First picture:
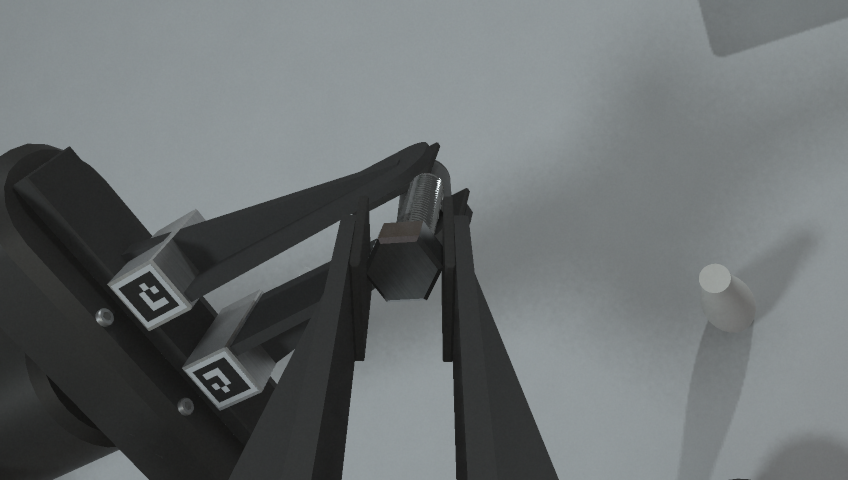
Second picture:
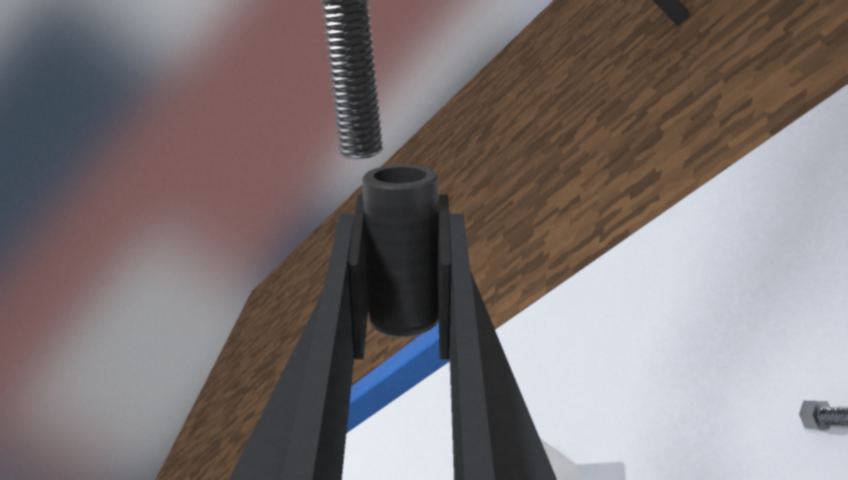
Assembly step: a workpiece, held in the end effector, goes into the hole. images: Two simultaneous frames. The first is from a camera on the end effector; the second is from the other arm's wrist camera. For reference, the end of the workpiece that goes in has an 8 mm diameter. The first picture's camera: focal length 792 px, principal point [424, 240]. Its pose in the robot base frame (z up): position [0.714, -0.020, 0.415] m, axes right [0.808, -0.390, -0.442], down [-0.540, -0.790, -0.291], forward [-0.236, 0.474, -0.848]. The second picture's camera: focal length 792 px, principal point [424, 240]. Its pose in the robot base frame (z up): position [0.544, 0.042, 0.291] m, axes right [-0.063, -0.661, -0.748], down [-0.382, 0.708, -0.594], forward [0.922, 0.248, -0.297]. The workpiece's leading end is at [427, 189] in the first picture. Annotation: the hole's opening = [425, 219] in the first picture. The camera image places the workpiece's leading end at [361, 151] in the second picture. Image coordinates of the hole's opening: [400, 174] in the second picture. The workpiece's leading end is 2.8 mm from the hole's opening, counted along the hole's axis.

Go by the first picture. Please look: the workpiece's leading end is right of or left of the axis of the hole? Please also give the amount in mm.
0 mm
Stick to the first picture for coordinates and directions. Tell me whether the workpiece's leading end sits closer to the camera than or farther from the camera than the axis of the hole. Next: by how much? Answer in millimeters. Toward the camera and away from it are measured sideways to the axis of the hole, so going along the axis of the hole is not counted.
closer, 8 mm
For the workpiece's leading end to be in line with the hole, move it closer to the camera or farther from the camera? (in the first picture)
farther
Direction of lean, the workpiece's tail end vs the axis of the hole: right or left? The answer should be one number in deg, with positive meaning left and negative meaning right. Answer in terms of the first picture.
+5
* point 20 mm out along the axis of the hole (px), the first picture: [424, 254]
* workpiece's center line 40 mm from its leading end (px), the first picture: [404, 262]
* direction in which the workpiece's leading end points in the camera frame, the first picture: [0.10, -0.39, 0.92]
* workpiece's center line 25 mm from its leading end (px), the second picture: [345, 6]
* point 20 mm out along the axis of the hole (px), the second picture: [396, 56]
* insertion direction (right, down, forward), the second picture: [0.02, 0.92, 0.38]
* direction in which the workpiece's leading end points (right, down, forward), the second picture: [0.06, 0.89, 0.46]
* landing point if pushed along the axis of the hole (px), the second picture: [362, 166]
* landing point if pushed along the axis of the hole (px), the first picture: [427, 185]
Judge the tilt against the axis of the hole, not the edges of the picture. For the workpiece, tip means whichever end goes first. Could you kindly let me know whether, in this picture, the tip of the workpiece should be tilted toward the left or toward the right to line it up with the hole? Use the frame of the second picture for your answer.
The tip should be tilted toward the left.
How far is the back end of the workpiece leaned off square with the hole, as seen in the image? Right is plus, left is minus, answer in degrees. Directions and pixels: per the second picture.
-3°
